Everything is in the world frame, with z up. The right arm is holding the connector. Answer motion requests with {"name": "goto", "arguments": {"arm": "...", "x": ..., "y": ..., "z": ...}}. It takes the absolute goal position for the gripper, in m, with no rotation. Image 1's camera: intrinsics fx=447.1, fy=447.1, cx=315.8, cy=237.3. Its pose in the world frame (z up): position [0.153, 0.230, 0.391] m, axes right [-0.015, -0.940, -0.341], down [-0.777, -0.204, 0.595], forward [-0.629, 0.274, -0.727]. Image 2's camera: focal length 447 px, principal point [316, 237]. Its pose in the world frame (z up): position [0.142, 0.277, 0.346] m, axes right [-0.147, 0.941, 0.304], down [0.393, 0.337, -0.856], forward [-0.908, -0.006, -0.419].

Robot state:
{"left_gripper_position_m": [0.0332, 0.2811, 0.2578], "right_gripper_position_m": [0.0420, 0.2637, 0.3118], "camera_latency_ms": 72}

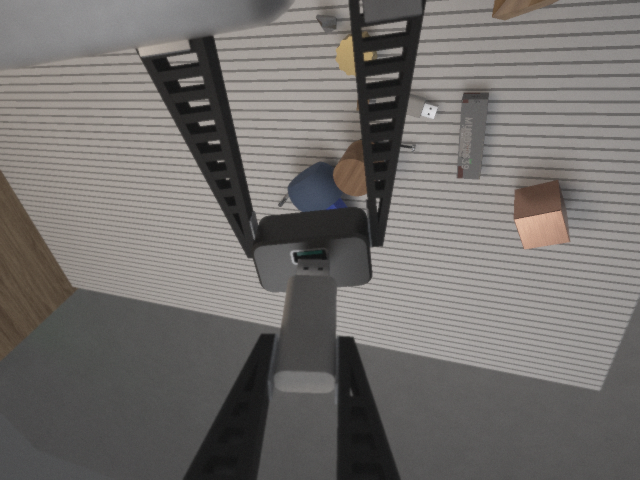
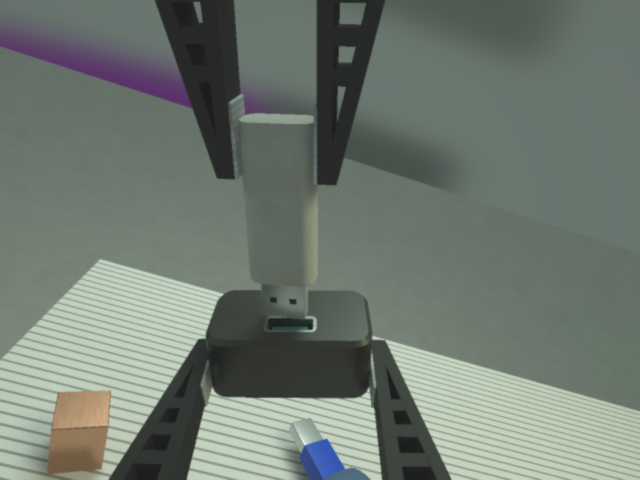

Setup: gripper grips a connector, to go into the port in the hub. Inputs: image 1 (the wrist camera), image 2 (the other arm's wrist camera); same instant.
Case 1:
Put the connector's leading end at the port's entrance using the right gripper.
{"name": "goto", "arguments": {"arm": "right", "x": 0.0439, "y": 0.2660, "z": 0.3102}}
